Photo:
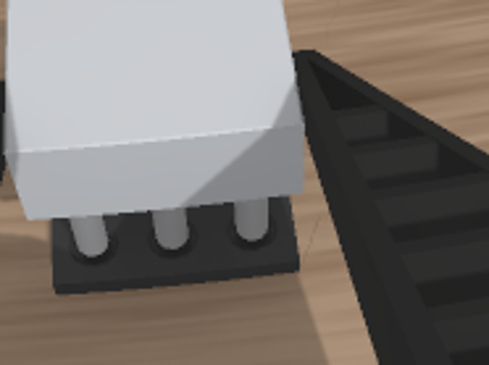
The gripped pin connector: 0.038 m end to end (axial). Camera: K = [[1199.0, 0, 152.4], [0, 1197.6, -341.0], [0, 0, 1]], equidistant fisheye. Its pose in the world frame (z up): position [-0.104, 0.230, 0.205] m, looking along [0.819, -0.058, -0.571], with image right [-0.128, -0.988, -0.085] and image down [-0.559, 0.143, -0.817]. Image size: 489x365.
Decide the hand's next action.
It's lined up and straight, so push it straight in.
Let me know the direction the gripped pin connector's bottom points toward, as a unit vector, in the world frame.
[0.00, 0.00, -1.00]
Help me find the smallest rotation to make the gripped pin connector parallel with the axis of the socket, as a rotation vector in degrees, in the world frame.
[0, 0, 0]
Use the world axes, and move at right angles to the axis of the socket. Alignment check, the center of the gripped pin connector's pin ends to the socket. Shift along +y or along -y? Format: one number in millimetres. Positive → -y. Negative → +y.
0.0
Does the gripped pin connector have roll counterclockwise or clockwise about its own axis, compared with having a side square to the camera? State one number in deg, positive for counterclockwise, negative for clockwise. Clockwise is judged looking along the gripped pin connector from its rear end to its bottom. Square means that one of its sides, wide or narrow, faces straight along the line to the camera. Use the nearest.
-3
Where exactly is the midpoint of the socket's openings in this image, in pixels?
(169, 204)
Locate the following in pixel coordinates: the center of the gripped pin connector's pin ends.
(169, 201)
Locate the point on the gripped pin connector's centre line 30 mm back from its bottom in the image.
(152, 95)
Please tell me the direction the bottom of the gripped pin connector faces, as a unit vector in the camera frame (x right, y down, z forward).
[0.08, 0.82, 0.57]
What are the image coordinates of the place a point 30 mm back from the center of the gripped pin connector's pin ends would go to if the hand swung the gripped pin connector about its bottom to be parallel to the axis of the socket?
(152, 95)
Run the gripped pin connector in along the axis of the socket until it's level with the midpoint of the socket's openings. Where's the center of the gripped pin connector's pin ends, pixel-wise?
(169, 205)
